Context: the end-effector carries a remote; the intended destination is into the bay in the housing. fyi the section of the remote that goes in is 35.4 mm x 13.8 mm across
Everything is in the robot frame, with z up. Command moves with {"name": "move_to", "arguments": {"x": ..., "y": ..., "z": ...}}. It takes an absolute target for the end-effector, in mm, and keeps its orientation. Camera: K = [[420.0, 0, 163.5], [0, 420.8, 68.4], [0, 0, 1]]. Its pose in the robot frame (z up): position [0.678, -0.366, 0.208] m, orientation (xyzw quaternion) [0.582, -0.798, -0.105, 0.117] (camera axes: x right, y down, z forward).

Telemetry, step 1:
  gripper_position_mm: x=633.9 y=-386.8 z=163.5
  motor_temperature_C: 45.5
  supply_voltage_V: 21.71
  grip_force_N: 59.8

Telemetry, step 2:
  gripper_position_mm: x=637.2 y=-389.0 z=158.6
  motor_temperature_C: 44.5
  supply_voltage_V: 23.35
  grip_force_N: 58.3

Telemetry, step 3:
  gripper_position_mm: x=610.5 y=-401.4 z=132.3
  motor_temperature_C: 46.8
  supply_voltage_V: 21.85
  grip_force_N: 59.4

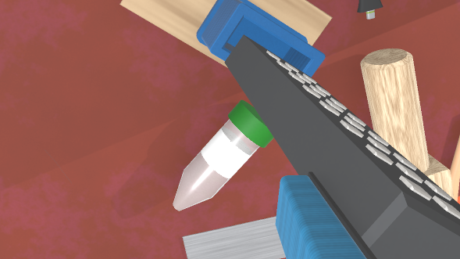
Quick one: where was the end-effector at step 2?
x=637.2 y=-389.0 z=158.6
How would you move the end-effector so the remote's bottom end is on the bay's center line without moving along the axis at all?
{"name": "move_to", "arguments": {"x": 613.2, "y": -405.6, "z": 132.3}}
